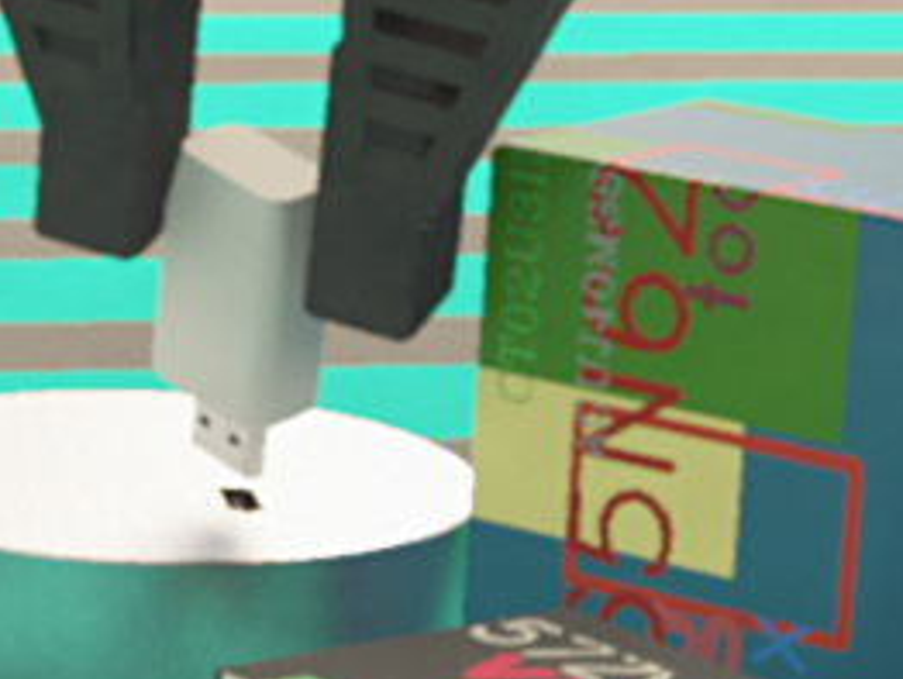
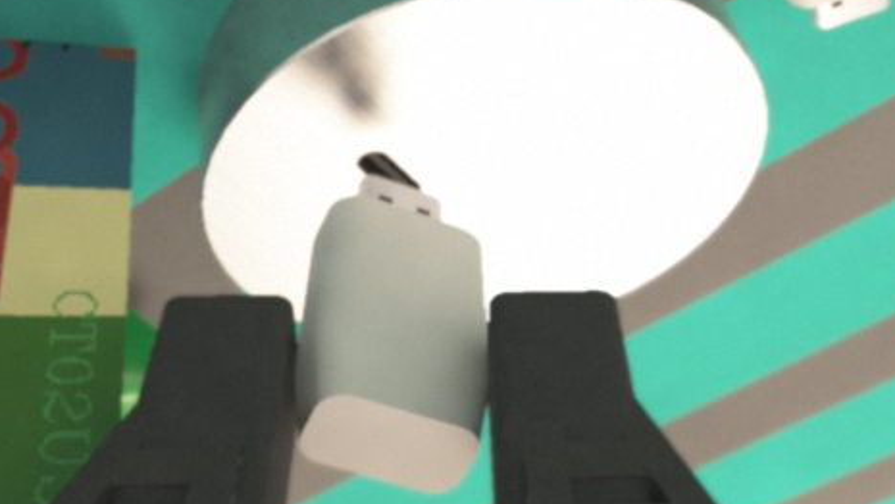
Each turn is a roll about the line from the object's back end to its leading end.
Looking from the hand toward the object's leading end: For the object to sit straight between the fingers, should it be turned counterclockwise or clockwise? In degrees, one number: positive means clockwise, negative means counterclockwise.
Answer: -24
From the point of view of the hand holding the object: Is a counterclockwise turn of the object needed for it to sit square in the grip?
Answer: Yes
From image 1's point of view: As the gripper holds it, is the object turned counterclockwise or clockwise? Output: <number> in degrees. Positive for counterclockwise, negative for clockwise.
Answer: -24
